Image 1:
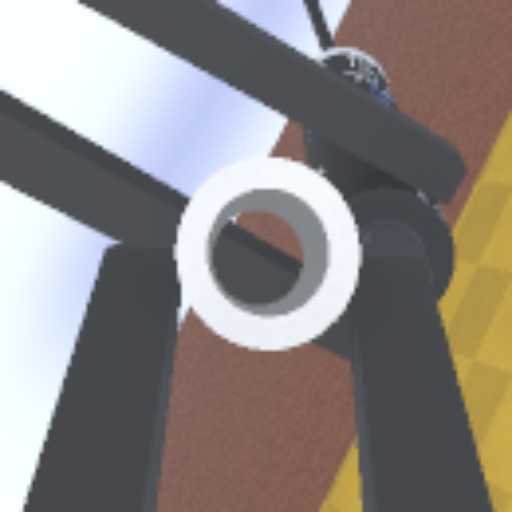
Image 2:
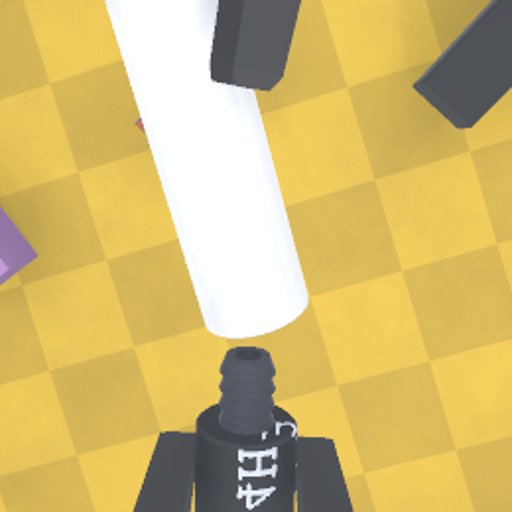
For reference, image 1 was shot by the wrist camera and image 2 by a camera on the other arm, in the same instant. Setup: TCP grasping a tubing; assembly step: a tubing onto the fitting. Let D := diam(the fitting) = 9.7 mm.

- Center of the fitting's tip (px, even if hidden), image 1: (395, 288)
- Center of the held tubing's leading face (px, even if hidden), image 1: (257, 257)
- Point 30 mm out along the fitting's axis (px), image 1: (421, 386)
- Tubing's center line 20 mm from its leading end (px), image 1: (261, 255)
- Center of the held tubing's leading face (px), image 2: (257, 311)
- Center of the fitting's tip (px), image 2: (248, 354)
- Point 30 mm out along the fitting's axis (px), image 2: (252, 180)
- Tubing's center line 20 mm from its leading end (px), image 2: (219, 181)
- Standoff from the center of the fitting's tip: 14 mm
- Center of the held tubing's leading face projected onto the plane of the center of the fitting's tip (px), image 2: (254, 403)
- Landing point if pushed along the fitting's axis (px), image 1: (257, 221)
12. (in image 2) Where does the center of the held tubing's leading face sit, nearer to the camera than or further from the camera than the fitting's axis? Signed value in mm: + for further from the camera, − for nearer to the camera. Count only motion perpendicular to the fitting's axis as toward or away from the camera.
-18
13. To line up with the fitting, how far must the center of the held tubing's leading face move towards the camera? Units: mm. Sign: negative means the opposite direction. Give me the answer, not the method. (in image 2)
-18
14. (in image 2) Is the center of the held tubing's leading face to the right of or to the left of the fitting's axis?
Right
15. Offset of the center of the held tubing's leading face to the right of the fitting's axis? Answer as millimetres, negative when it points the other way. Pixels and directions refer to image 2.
1
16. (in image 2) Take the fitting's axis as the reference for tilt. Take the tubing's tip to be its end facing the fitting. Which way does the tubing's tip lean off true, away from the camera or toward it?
Away
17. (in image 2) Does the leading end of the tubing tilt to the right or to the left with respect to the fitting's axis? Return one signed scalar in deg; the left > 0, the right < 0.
-15.9
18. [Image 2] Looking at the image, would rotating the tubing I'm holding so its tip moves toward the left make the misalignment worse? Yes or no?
No
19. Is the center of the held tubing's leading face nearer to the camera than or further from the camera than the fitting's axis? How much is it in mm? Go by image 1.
10 mm nearer
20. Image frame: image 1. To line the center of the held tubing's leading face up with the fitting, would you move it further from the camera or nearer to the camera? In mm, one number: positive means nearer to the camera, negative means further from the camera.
-10
